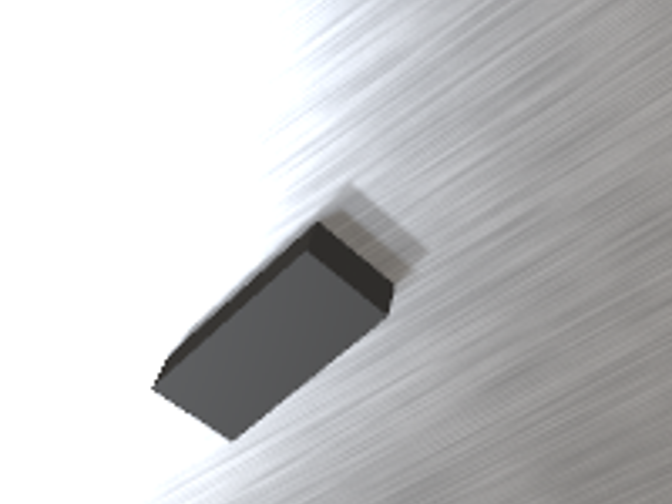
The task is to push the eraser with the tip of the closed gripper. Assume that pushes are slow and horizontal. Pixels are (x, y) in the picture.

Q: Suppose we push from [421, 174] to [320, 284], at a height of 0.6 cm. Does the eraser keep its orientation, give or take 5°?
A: Yes.
